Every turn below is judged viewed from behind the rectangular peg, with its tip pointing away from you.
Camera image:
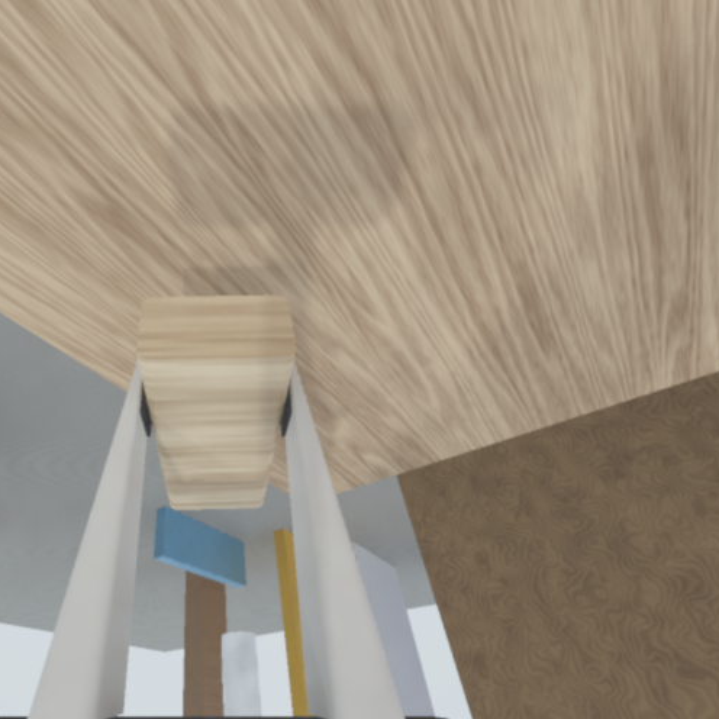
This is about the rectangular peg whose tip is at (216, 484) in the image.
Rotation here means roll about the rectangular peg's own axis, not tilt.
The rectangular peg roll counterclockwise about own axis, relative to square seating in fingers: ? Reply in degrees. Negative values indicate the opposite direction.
1.2
